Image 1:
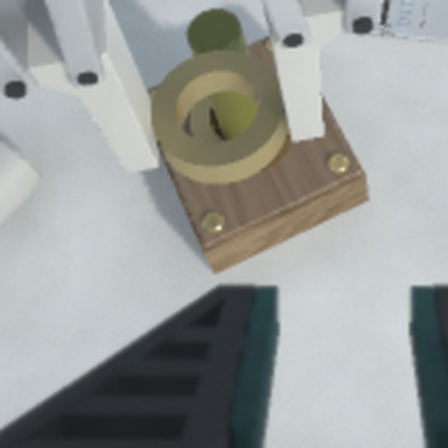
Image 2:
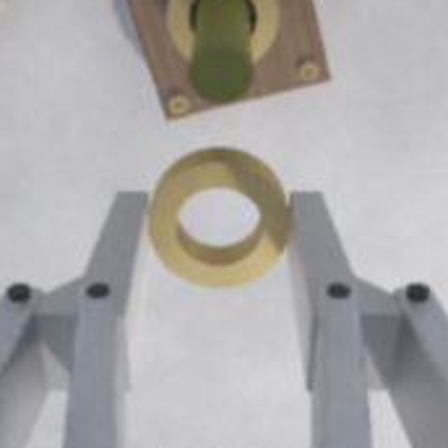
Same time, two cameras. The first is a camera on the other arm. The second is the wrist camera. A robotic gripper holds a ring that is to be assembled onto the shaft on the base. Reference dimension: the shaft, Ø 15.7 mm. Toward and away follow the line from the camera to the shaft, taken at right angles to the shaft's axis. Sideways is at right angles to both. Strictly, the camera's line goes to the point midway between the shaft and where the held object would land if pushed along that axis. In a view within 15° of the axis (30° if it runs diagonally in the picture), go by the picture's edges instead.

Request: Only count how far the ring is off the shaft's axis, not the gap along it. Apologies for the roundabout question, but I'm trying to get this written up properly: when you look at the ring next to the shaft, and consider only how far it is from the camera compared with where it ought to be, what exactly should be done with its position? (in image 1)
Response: Move it farther from the camera
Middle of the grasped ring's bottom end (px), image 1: (223, 125)
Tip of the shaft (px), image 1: (213, 29)
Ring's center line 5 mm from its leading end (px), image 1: (220, 115)
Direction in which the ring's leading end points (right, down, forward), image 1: [0.06, 0.56, 0.82]
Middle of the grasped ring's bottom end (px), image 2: (219, 209)
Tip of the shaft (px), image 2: (220, 75)
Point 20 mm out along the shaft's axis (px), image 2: (219, 106)
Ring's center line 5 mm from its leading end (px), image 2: (219, 218)
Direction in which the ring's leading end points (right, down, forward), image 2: [0.00, -0.48, 0.88]
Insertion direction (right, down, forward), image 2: [0.01, -0.52, 0.85]
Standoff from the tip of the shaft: 5.5 mm
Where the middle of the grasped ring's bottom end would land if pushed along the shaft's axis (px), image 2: (219, 198)
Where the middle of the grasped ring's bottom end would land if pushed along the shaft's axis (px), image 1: (226, 134)
